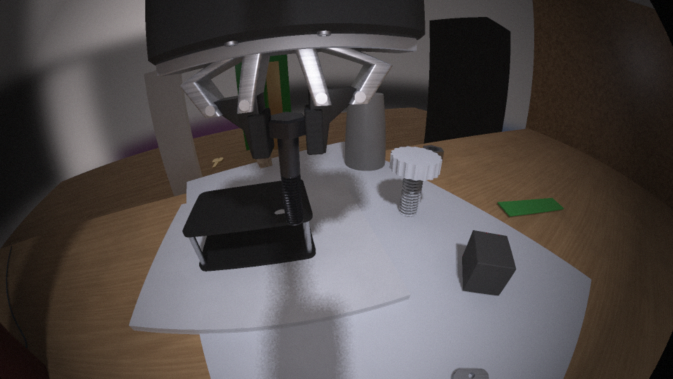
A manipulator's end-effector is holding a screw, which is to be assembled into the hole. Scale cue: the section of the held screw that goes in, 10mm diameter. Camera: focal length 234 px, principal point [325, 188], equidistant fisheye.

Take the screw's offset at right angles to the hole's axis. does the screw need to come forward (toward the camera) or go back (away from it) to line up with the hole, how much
back, 35 mm
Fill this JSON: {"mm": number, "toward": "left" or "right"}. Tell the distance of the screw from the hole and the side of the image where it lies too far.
{"mm": 8, "toward": "right"}
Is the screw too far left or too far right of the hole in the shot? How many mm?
Right, 8 mm
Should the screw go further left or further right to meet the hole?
left
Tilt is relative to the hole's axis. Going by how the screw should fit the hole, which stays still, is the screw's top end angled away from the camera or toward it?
The top end is angled 4 degrees toward the camera.
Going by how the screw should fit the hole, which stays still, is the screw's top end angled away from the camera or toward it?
The top end is angled 4 degrees toward the camera.
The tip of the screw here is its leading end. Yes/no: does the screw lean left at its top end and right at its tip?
no
